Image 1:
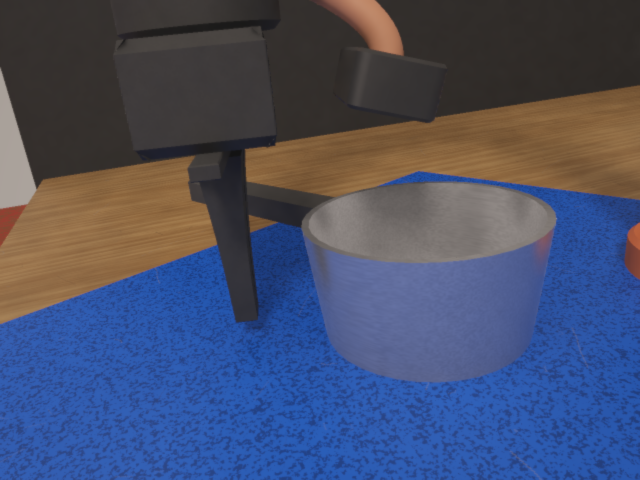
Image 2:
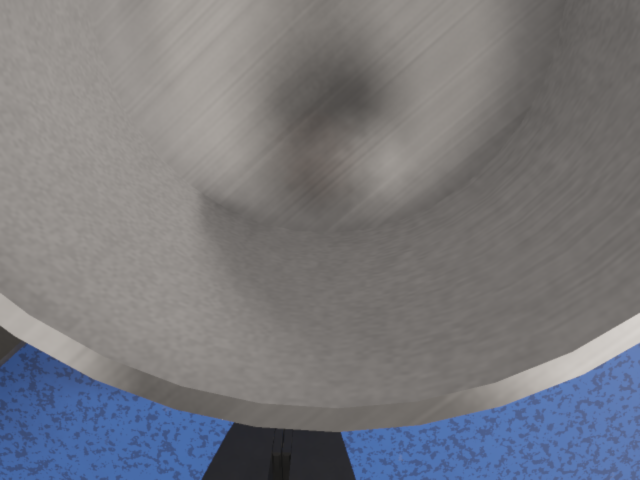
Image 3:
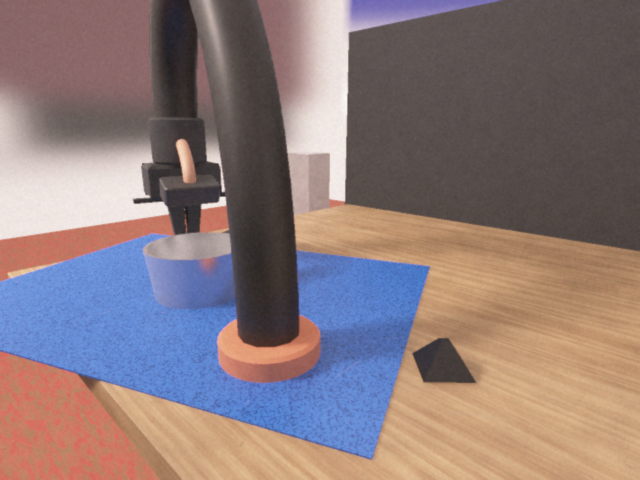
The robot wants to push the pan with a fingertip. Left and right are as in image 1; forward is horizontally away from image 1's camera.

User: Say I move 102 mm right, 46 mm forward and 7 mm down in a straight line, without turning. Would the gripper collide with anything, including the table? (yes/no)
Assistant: yes
